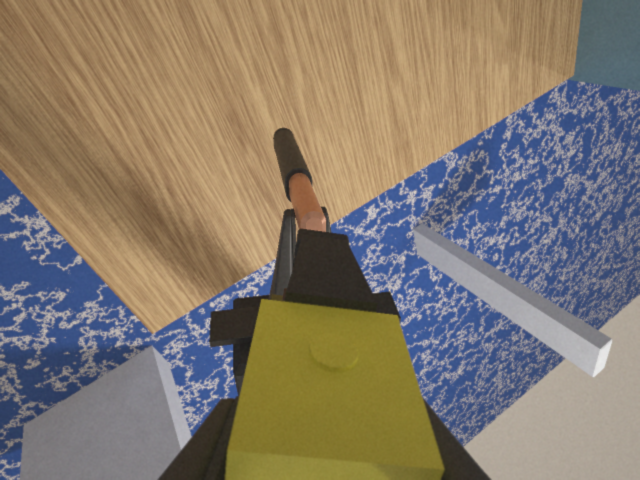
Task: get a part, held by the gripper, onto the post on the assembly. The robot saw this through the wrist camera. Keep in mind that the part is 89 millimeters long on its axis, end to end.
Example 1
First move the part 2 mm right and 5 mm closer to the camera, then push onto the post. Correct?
No. That move goes the wrong way. Tilt the part's rear end 8° right and 6° farther from the camera, pivoting on its leading end. Twist it 9° counterclockwise, as seen from its rear end. Shift the part 2 mm right and 5 mm farther from the camera. Then guide it straight on.
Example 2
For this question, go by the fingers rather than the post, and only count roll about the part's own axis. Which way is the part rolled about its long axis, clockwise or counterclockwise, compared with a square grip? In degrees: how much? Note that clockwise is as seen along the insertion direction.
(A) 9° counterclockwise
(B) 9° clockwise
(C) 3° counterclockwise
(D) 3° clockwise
B
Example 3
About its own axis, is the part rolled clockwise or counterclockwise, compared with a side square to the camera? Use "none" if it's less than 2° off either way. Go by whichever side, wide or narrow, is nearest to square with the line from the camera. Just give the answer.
Clockwise
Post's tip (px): (314, 231)
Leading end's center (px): (318, 261)
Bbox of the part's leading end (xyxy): [289, 227, 348, 292]
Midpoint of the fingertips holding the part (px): (321, 408)
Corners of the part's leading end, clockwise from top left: (298, 227), (348, 234), (337, 292), (289, 286)
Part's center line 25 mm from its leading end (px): (318, 300)
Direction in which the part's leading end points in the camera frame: [-0.02, -0.43, 0.90]
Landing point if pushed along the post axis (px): (306, 224)
